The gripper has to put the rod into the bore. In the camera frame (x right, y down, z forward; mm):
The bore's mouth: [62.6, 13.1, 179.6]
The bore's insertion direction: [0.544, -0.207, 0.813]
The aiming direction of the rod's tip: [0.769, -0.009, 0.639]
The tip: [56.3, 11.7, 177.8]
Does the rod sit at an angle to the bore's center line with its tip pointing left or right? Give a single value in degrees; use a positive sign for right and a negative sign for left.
18

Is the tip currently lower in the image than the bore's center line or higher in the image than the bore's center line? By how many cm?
0.19 cm higher

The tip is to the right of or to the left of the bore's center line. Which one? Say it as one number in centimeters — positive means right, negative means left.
-0.45

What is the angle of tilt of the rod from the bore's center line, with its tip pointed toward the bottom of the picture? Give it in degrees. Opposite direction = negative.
9
